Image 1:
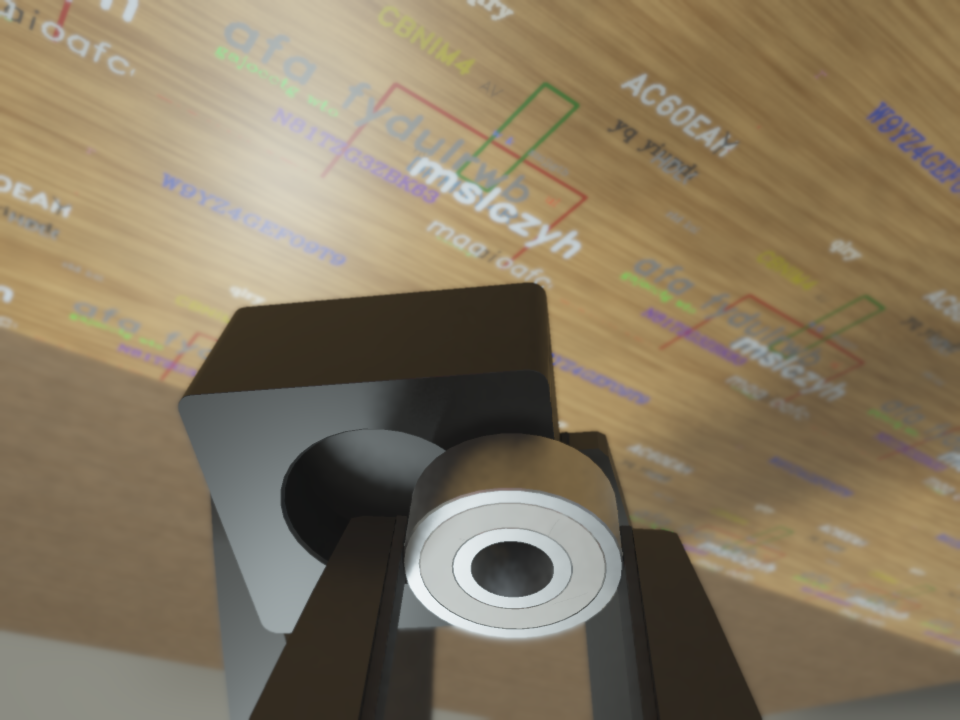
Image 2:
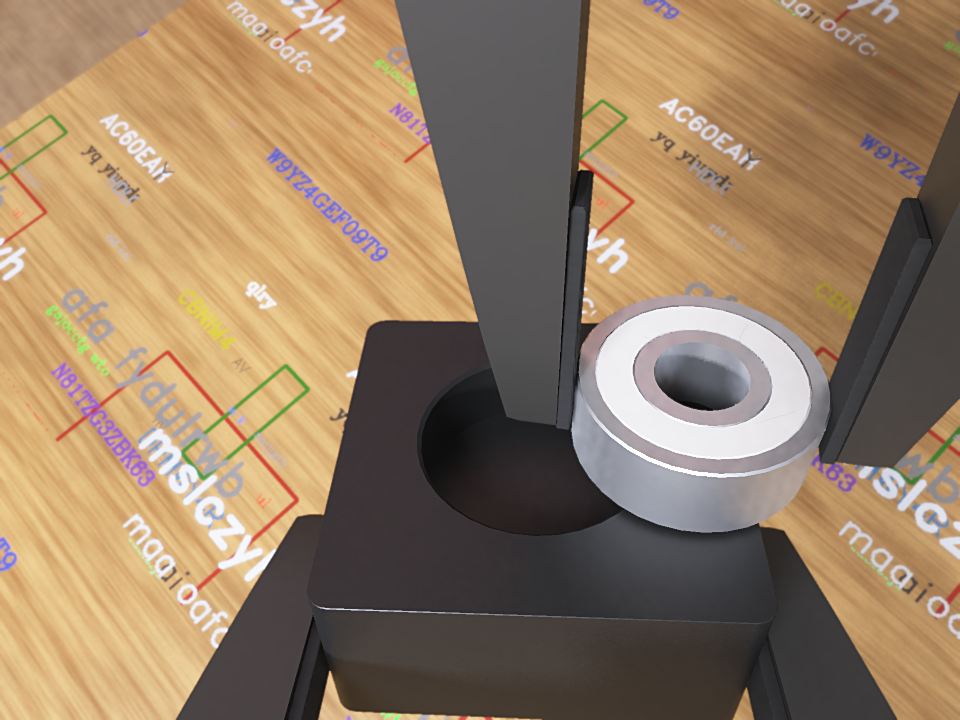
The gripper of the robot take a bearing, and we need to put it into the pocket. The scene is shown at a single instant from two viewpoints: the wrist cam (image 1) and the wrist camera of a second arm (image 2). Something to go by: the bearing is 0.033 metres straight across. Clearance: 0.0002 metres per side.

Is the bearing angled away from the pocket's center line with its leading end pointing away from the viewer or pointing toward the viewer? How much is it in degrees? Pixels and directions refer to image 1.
2° toward

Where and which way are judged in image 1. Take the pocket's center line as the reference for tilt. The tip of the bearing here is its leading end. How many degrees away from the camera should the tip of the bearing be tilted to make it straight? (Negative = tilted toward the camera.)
2°
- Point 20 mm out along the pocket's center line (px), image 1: (362, 606)
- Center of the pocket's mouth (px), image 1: (383, 511)
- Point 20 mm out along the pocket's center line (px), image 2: (538, 332)
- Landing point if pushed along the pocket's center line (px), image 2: (686, 441)

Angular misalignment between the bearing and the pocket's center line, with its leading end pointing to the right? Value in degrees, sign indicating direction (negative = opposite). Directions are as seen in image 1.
-1
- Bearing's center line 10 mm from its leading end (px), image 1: (512, 559)
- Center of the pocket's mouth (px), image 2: (535, 436)
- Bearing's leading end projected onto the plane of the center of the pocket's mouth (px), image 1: (513, 505)

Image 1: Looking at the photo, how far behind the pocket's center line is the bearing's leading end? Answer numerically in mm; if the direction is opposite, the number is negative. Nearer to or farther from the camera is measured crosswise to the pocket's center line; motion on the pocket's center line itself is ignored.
-5.1

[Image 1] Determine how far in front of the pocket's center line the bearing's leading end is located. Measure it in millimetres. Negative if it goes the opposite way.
5.1

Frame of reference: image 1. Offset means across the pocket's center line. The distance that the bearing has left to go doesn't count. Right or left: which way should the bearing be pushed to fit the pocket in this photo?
It should be pushed to the left.

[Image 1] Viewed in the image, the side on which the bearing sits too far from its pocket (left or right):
Right
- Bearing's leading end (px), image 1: (513, 512)
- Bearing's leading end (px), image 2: (687, 433)
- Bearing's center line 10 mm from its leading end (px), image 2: (699, 385)
